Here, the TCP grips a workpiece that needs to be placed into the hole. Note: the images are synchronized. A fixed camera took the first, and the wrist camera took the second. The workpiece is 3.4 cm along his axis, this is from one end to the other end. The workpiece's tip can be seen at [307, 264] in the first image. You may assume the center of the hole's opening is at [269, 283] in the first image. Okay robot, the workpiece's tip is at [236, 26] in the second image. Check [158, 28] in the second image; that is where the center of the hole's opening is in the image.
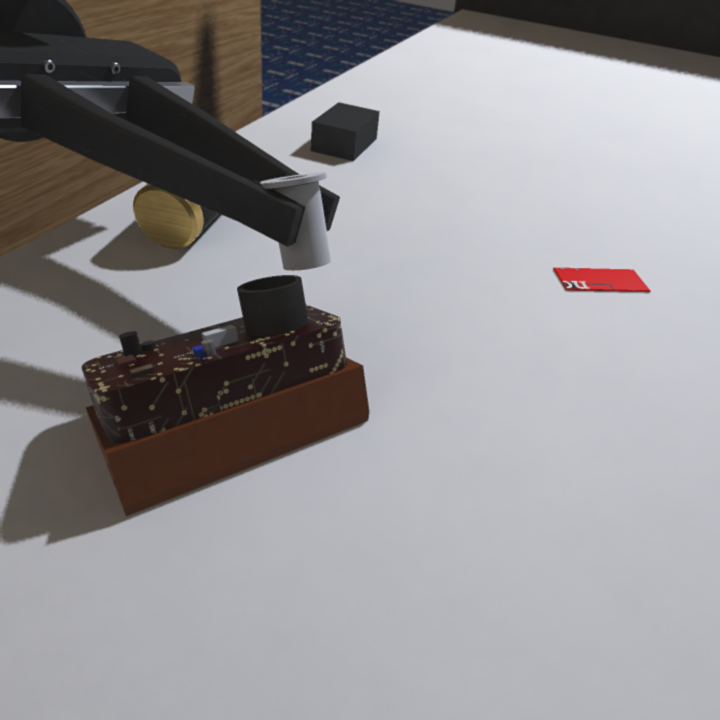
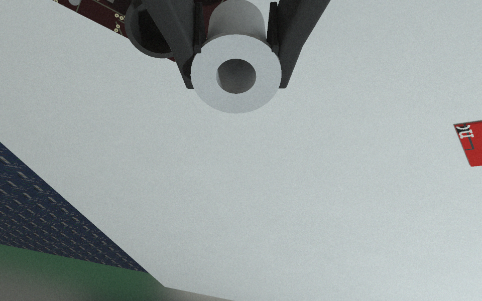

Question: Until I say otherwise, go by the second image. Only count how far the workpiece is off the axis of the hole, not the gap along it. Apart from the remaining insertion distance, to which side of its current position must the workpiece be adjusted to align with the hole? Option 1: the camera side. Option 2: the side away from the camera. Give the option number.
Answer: 2
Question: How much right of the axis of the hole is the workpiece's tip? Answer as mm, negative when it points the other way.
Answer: 27
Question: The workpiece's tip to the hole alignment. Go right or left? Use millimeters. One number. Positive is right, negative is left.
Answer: -27
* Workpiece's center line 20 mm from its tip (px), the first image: [298, 214]
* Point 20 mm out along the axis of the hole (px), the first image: [258, 228]
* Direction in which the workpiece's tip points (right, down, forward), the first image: [0.14, 0.92, 0.36]
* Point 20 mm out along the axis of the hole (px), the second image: [150, 56]
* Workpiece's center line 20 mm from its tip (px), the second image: [236, 53]
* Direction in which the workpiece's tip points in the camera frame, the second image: [0.00, -0.65, 0.76]
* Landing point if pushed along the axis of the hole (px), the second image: [236, 26]
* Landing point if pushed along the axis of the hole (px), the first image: [307, 265]
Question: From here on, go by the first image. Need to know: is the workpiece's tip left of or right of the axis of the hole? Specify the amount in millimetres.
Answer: Right, 15 mm
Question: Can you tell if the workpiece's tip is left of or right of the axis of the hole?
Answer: Right
